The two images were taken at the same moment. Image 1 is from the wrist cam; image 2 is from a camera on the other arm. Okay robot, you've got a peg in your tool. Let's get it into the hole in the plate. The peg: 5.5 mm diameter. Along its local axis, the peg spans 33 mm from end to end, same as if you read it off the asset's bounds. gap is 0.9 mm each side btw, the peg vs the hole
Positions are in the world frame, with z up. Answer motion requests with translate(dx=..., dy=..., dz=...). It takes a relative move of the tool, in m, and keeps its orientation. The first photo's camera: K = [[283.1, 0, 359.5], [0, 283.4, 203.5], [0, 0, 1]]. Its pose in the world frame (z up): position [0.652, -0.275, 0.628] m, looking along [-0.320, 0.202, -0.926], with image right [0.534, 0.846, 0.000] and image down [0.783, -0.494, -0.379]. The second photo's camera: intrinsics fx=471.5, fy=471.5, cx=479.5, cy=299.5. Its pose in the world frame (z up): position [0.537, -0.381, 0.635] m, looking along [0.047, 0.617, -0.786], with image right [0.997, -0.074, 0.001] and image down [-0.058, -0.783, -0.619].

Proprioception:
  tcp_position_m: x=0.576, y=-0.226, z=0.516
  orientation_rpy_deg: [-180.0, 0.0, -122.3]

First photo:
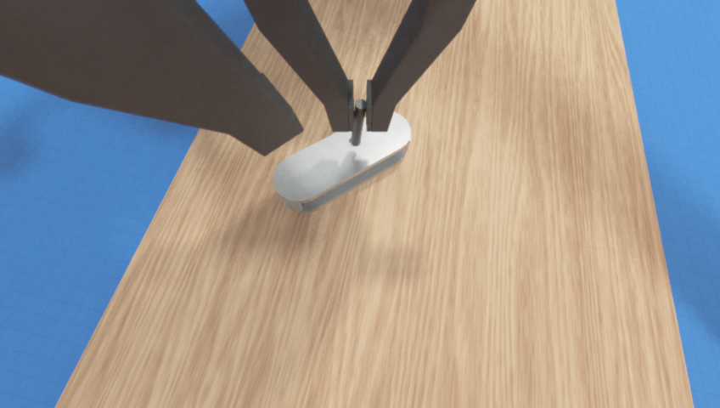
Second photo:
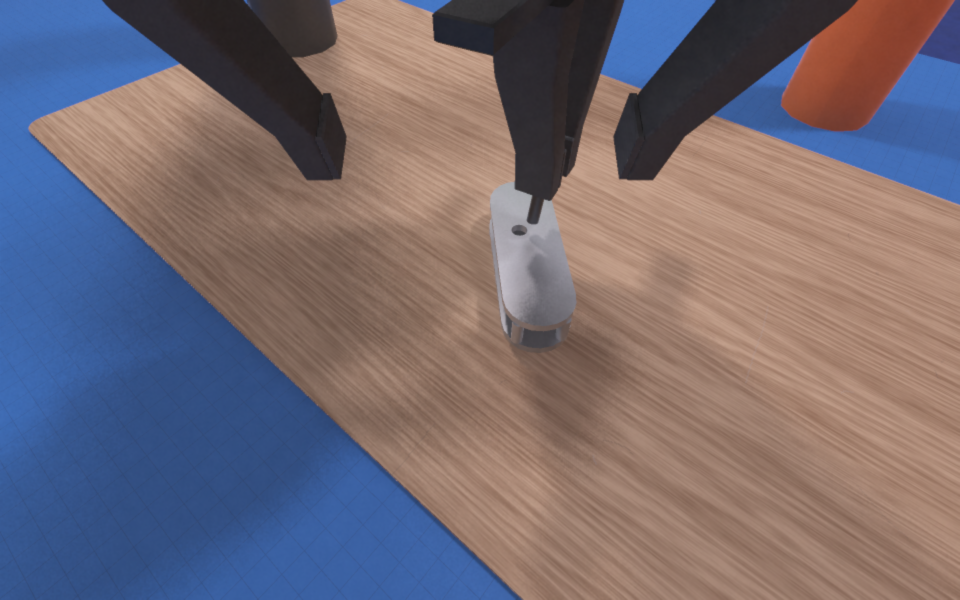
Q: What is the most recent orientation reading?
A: [-180.0, 0.0, -122.3]
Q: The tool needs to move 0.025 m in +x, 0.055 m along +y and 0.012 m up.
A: translate(dx=0.025, dy=0.055, dz=0.012)
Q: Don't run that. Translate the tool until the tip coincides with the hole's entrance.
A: translate(dx=-0.005, dy=0.003, dz=-0.008)
